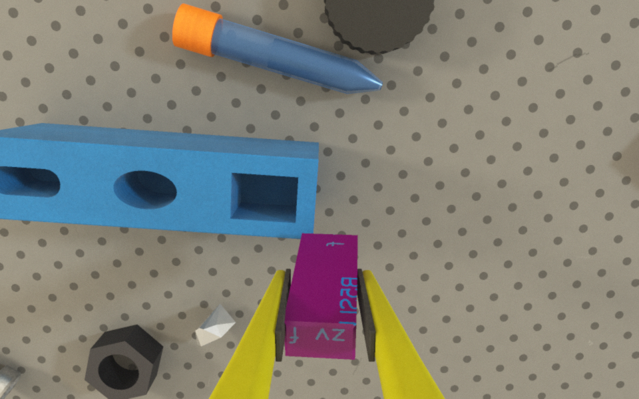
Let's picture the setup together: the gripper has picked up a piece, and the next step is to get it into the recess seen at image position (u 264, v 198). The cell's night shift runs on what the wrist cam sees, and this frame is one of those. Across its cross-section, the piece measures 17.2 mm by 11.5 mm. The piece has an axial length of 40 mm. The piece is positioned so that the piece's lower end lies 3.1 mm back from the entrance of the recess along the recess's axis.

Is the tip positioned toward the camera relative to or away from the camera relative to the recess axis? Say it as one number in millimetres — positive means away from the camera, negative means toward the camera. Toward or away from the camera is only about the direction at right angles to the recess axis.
12.0
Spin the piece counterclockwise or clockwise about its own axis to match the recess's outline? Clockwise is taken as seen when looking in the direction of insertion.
Clockwise
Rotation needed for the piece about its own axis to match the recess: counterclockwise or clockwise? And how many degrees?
Clockwise, 4°
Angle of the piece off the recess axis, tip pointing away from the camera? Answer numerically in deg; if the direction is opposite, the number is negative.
-14
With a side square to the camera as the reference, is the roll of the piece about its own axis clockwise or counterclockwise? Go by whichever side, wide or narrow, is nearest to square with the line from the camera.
Counterclockwise
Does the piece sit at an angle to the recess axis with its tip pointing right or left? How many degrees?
Right, 2°
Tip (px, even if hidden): [329, 248]
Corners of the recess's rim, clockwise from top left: [231, 172], [298, 177], [295, 223], [230, 218]
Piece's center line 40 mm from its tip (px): [319, 341]
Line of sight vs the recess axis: 16°
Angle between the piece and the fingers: 15°
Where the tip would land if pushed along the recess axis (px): [329, 244]
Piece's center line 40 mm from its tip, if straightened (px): [333, 308]
